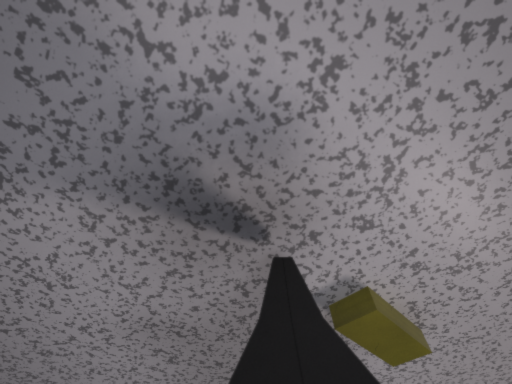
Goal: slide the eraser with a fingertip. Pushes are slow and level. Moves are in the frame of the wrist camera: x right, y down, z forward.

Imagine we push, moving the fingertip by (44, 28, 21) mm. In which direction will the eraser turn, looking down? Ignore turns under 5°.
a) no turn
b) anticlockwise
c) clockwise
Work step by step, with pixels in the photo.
The push goes from (282, 261) to (374, 311).
In the photo, it goes mostly right.
The center of mass is at (381, 329). Projected to the push's height, it's at (383, 333).
The push's line passes above the center of mass.
Pushing right, above the center of mass, turns it clockwise.
Answer: c
